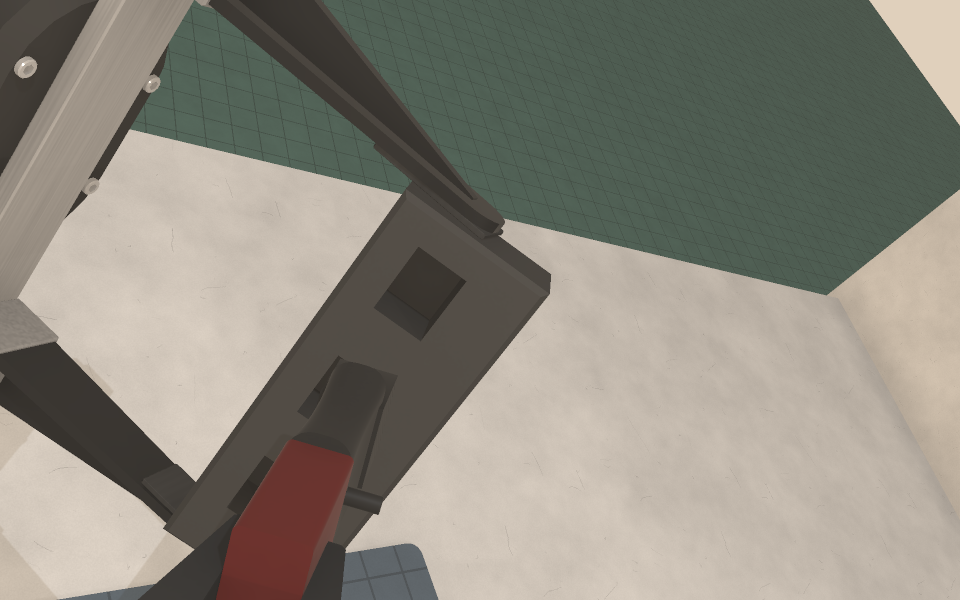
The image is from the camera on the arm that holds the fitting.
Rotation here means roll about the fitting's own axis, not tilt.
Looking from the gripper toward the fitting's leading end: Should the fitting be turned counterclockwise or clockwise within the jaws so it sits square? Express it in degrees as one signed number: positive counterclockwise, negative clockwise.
-1
